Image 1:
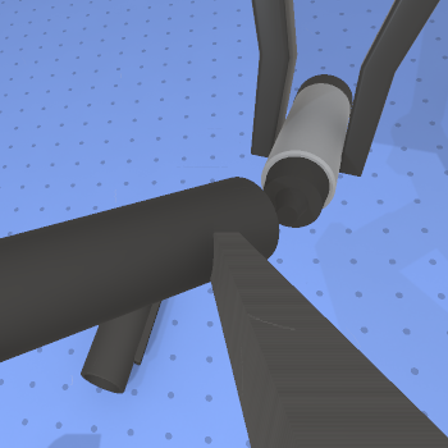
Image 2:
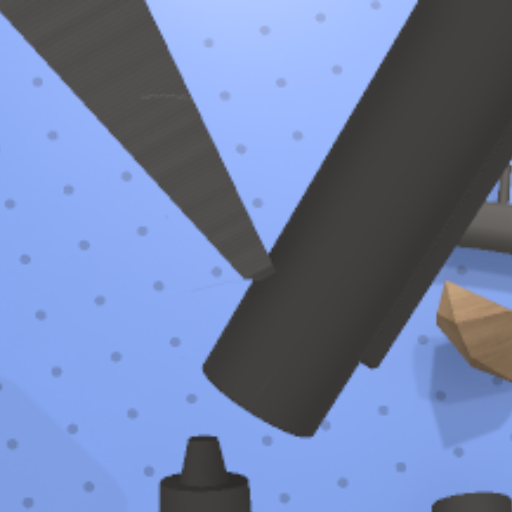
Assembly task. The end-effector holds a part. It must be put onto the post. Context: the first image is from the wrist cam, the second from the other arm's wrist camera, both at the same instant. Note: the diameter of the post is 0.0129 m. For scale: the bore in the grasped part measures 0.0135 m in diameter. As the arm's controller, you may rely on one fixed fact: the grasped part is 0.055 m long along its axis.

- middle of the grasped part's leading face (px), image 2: [257, 402]
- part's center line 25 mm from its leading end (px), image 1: [140, 253]
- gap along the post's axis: 4.5 mm
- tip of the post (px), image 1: [287, 215]
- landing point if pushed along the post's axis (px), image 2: [257, 436]
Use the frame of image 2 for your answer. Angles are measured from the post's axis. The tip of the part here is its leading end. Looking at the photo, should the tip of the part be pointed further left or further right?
It should be pointed further right.
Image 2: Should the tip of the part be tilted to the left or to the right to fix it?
The tip should be tilted to the right.
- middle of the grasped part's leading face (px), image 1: [245, 219]
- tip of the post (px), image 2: [203, 438]
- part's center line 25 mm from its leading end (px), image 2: [364, 228]
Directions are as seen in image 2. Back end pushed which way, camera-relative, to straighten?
Away from the camera.
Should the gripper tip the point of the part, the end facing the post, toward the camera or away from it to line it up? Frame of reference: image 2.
Toward the camera
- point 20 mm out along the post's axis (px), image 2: [198, 278]
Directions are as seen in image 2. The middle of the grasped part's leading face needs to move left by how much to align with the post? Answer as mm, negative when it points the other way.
7.1
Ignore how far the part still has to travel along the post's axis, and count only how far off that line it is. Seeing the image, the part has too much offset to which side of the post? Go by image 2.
The right
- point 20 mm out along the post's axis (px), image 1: [268, 273]
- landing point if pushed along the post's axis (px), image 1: [249, 208]
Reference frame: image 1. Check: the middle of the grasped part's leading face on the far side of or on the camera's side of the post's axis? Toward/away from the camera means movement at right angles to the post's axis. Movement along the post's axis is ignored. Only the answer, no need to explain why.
far side
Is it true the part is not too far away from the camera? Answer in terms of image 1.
No
